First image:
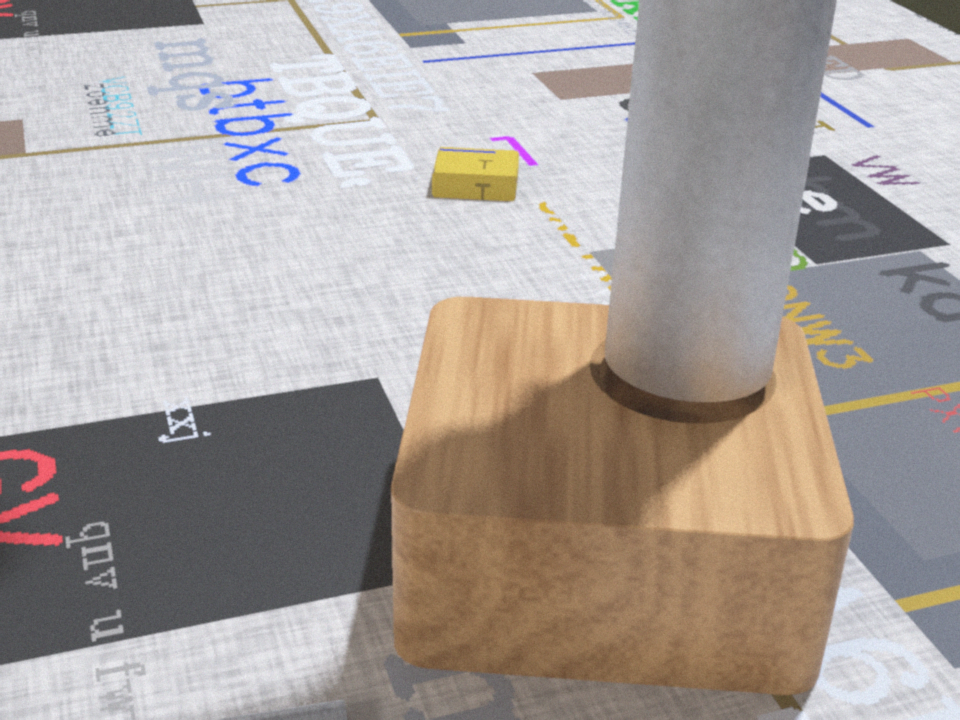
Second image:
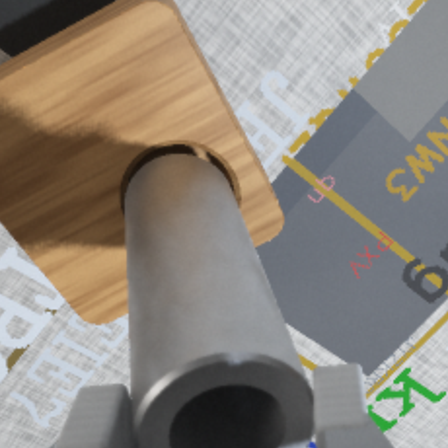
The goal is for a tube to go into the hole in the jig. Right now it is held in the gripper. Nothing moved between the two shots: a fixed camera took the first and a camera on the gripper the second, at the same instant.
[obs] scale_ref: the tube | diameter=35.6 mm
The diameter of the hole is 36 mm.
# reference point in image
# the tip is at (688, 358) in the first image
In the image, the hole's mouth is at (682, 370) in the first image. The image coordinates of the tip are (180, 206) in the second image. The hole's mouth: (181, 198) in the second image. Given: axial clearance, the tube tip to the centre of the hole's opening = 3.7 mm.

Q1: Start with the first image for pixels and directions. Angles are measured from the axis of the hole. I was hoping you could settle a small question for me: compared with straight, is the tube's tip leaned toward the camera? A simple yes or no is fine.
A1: Yes
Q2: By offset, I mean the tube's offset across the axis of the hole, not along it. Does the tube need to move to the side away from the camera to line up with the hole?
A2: Yes
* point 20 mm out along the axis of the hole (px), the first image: (692, 289)
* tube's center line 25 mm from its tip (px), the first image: (702, 251)
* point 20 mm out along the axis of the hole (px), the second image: (183, 223)
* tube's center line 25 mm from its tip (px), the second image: (187, 237)
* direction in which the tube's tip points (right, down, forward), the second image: [-0.25, -0.51, 0.82]
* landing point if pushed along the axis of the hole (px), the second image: (180, 202)
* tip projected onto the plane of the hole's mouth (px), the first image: (686, 373)
